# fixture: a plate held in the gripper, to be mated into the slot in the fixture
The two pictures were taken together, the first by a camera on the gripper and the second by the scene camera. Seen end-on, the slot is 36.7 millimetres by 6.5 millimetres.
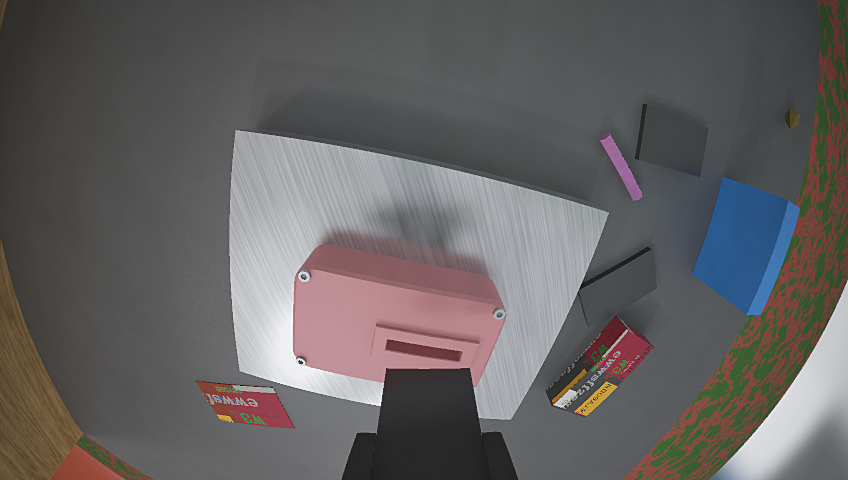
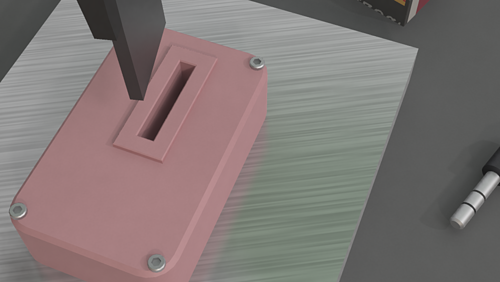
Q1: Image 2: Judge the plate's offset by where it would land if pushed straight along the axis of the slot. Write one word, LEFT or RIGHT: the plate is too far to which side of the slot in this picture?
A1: LEFT
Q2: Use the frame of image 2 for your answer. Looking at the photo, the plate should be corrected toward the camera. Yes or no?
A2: Yes
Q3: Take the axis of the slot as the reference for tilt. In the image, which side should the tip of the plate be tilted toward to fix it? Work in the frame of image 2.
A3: Left
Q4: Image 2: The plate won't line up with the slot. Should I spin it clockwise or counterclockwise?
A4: Spin it 13° clockwise.
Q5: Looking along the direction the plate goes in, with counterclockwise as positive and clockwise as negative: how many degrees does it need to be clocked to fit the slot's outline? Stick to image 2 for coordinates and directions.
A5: -13°
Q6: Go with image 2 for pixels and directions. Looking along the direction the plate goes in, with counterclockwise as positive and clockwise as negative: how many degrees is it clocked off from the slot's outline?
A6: 13°
